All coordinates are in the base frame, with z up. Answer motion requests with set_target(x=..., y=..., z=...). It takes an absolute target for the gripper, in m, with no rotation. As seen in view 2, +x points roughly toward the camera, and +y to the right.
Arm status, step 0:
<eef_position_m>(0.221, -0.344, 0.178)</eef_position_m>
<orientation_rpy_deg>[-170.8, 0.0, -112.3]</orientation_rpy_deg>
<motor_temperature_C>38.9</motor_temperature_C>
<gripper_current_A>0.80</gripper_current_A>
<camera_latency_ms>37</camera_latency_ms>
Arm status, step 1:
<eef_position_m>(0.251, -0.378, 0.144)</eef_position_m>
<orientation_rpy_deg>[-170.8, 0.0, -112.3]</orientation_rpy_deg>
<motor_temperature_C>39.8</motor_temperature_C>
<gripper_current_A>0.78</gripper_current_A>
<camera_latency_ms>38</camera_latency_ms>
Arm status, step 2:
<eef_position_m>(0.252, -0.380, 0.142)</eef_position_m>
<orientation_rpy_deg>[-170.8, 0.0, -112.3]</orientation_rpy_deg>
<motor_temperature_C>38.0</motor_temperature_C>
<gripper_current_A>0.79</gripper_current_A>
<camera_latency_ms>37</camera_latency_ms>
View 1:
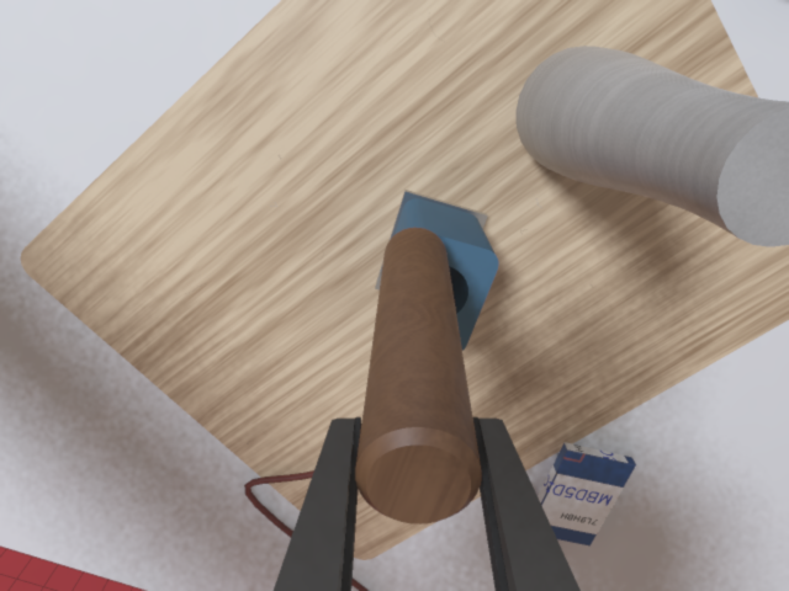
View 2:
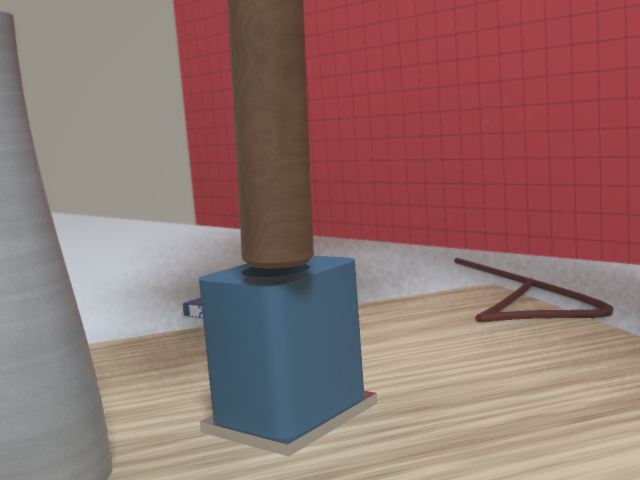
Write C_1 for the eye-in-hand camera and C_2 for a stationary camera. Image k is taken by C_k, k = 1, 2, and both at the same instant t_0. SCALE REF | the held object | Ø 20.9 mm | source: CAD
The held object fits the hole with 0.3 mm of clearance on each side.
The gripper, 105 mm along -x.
set_target(x=0.147, y=-0.380, z=0.142)
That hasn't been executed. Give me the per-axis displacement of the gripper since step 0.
(0.031, -0.036, -0.036)
